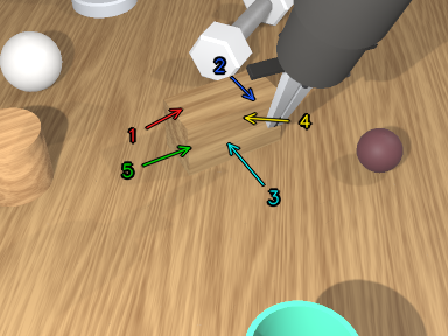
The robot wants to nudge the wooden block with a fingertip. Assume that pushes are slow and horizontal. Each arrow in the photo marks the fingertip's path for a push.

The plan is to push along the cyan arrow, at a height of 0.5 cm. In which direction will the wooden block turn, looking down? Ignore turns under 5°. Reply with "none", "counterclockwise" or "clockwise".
none
